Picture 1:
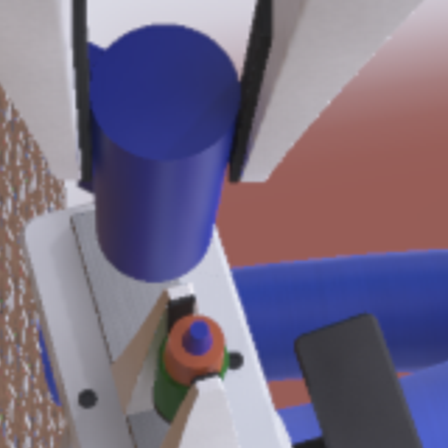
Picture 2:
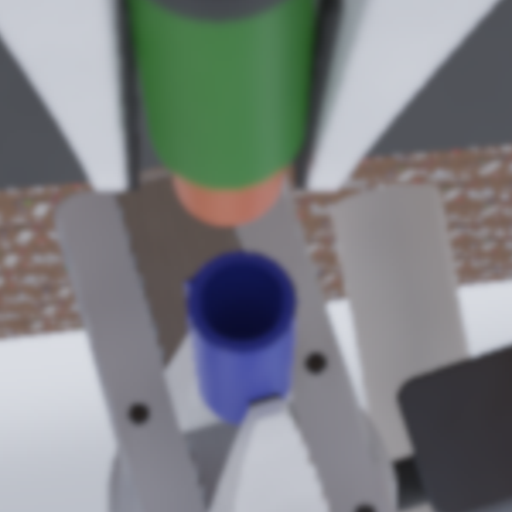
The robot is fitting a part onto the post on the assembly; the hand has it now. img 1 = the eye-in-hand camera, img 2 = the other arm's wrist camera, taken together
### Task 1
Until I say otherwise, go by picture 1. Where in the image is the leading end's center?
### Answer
(154, 228)

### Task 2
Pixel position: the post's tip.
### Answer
(199, 329)

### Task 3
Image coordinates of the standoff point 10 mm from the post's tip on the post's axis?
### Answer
(203, 313)

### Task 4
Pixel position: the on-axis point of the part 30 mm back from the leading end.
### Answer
(161, 131)

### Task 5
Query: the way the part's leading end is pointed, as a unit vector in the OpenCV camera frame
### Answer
[0.01, 0.27, 0.96]

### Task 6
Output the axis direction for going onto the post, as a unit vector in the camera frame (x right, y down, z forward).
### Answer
[0.01, 0.27, 0.96]

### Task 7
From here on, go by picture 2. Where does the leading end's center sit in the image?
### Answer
(242, 301)

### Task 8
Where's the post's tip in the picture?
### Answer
(230, 205)

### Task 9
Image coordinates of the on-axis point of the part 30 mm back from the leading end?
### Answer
(243, 362)

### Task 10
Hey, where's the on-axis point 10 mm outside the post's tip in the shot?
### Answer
(231, 241)

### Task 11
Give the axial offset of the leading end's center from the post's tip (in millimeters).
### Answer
60.8 mm

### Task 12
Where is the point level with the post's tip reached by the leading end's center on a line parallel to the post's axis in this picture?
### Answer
(237, 109)

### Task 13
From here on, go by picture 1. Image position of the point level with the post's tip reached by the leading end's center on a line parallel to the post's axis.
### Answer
(144, 348)

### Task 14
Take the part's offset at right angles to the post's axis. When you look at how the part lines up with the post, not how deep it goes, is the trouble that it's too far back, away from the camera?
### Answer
No

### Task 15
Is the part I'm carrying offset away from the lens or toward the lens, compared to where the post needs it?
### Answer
It's offset toward the lens.

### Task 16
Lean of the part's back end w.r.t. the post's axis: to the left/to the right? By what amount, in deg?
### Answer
0°

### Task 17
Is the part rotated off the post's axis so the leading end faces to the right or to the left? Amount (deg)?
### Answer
0°
